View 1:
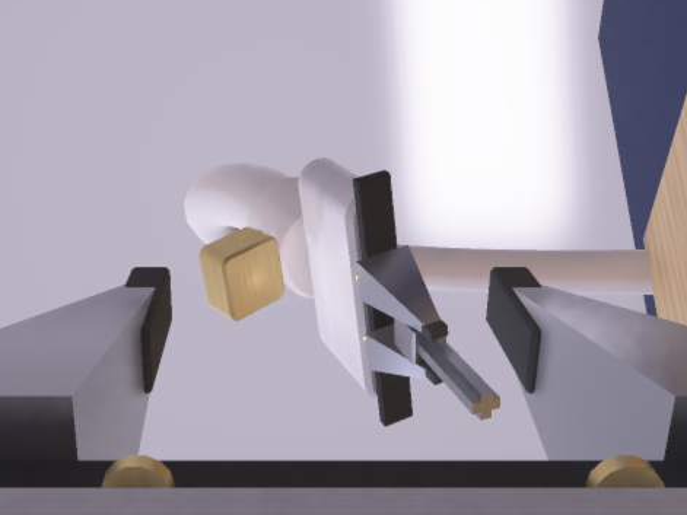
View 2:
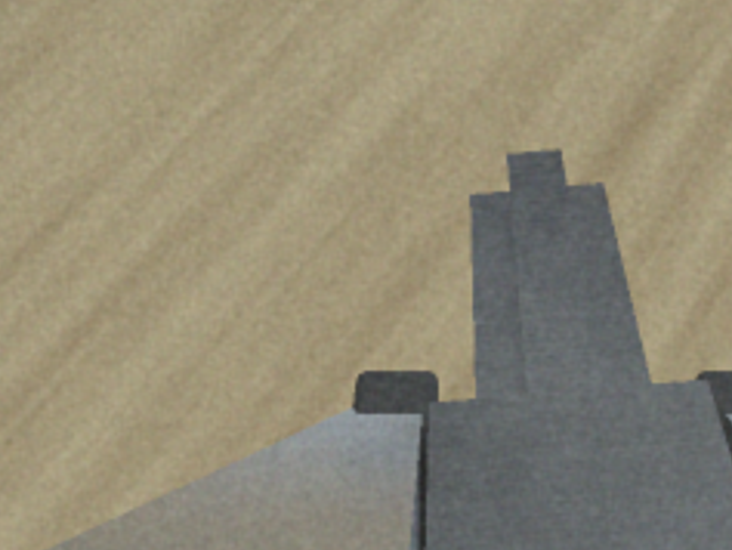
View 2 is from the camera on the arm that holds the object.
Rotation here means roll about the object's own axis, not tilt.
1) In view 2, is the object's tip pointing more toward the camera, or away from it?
away
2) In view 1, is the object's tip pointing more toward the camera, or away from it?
toward
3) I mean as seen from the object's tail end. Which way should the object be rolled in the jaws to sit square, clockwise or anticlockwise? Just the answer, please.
clockwise
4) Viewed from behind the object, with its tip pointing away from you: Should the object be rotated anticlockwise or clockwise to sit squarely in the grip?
clockwise
